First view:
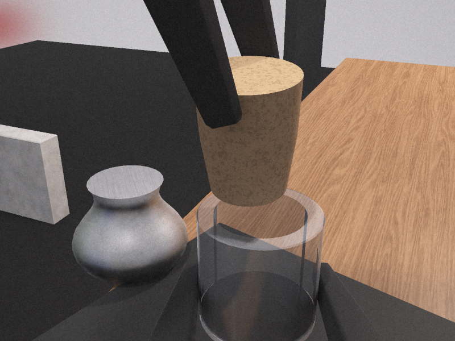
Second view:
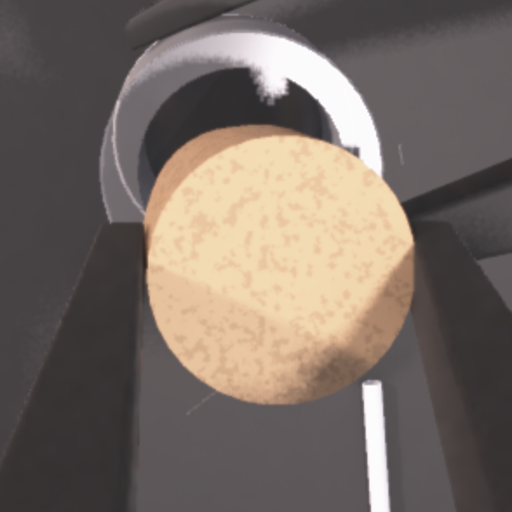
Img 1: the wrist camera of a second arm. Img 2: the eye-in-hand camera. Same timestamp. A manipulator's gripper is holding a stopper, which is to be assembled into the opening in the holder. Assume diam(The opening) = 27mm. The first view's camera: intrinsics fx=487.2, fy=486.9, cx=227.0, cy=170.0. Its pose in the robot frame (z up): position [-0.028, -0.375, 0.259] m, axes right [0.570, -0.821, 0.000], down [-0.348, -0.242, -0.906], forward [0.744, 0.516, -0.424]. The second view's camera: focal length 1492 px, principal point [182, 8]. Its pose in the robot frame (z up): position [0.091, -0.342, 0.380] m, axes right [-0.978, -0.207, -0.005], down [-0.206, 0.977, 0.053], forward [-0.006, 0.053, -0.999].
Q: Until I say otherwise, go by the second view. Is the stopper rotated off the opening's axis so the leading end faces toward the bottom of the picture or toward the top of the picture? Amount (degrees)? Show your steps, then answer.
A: Leading end at [236, 214]
30 mm back along its center line: [277, 264]
If it were straight, that would be at [246, 268]
The difference has a component of 4.0 px toward the top of the picture
At about 9.46 px/mm, that's 4.0 / 9.46 = 0.4 mm
Its tail end leans asin(0.4 / 30) = 1° that way, so its leading end points toward the bottom of the picture
So: Down, 1°
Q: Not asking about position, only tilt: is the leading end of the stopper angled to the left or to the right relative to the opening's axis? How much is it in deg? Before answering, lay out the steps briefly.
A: Leading end at [236, 214]
30 mm back along its center line: [277, 264]
If it were straight, that would be at [246, 268]
The difference has a component of 31.3 px to the right
At about 9.6 px/mm, that's 31.3 / 9.6 = 3.3 mm
Its tail end leans asin(3.3 / 30) = 6° that way, so its leading end points to the left
So: Left, 6°
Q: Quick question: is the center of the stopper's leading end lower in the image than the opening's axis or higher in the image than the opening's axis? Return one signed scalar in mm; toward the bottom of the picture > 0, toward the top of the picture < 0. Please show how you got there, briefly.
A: Leading end at [236, 214], opening at [241, 171]
Gap along the axis ≈ 7.8 mm
Pushed straight in, it lands at [234, 202]
Its miss has a component of 31.7 px toward the bottom of the picture
Scale that way ≈ 7.64 px/mm
Offset = 31.7 / 7.64 = 4.1 mm
So: +4.1
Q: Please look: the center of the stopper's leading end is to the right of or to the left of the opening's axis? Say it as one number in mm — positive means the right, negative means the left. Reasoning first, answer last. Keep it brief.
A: Leading end at [236, 214], opening at [241, 171]
Gap along the axis ≈ 7.8 mm
Pushed straight in, it lands at [234, 202]
Its miss has a component of 7.6 px to the left
Scale that way ≈ 7.73 px/mm
Offset = 7.6 / 7.73 = 1.0 mm
So: -1.0
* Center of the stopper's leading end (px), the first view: [248, 184]
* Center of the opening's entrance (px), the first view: [260, 212]
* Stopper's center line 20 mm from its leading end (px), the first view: [248, 121]
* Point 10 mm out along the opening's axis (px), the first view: [261, 181]
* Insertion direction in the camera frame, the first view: [0.00, 0.90, 0.43]
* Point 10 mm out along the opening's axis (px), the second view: [245, 184]
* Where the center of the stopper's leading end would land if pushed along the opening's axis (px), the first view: [248, 208]
